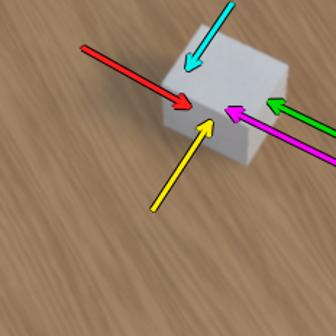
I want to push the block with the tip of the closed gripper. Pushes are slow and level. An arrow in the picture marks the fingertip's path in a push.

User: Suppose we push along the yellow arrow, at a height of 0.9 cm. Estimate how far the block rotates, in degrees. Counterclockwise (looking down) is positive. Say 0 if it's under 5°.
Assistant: 0
